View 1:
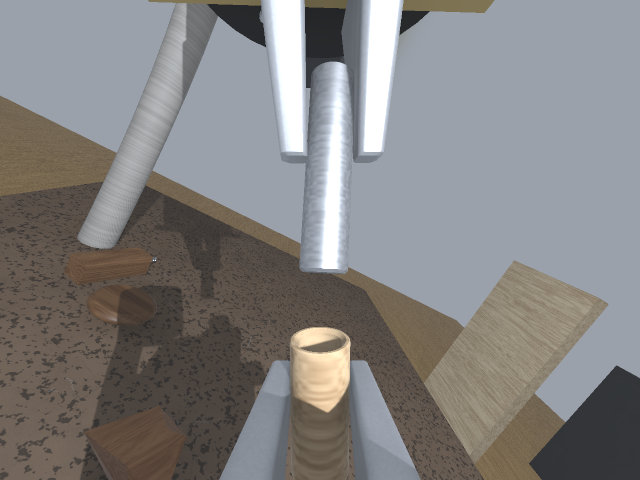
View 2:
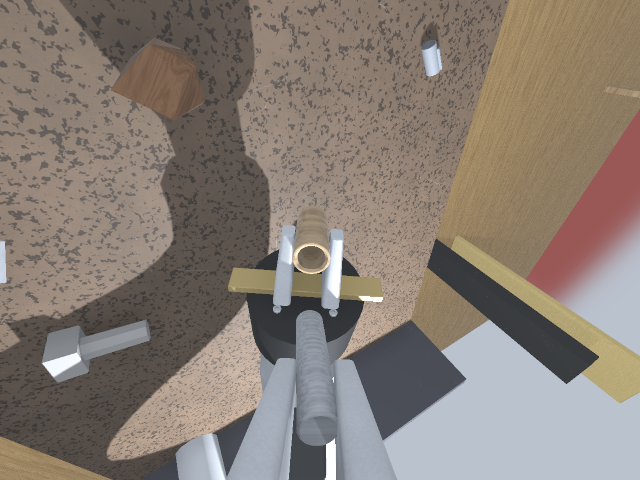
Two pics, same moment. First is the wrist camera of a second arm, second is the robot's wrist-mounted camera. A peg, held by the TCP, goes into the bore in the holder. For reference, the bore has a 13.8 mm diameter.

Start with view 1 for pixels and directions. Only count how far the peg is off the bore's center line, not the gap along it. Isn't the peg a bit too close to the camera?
Yes

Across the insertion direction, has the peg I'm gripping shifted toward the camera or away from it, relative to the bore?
It has shifted toward the camera.

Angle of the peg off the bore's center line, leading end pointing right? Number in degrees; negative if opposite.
-3

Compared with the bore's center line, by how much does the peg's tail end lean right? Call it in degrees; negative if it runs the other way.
3

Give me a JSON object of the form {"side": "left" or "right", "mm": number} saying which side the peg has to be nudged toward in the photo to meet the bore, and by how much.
{"side": "left", "mm": 0.9}

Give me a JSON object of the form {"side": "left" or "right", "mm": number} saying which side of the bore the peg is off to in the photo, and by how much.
{"side": "right", "mm": 0.9}

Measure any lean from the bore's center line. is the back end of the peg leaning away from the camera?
yes

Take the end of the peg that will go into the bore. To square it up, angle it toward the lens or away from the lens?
Away from the lens

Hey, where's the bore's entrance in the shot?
(319, 338)

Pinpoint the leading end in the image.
(323, 272)

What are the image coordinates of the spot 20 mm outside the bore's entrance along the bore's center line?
(319, 274)

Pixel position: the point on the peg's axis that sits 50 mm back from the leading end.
(332, 82)

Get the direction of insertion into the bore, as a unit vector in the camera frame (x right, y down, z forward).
[0.00, 0.99, 0.11]

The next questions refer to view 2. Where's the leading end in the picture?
(309, 321)

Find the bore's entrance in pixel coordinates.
(311, 259)

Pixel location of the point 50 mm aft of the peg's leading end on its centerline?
(318, 424)

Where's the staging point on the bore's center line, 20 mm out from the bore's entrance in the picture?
(310, 285)

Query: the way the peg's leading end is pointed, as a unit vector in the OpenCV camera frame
[-0.09, -0.28, 0.96]

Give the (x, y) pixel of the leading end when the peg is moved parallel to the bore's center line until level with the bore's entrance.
(310, 285)

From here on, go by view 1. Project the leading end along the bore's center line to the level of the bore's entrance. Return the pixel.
(323, 369)
